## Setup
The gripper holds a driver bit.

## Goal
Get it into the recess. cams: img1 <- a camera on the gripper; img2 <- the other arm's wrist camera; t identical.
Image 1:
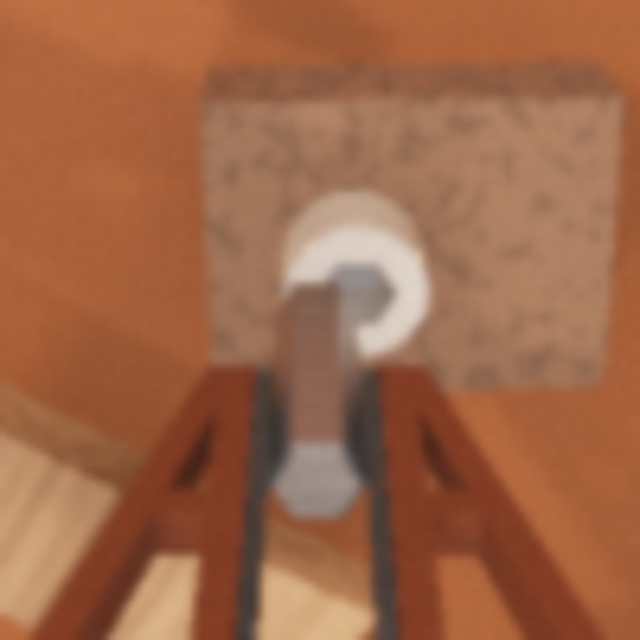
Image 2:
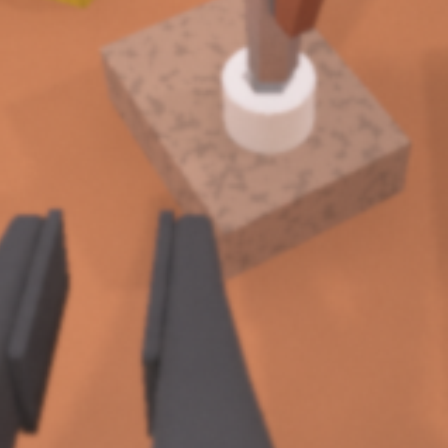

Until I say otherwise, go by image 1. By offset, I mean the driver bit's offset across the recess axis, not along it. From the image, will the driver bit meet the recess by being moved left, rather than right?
No

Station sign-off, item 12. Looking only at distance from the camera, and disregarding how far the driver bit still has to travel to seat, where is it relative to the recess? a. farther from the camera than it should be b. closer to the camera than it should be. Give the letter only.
b

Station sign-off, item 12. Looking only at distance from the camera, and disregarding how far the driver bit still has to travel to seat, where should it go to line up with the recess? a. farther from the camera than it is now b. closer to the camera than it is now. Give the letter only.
a
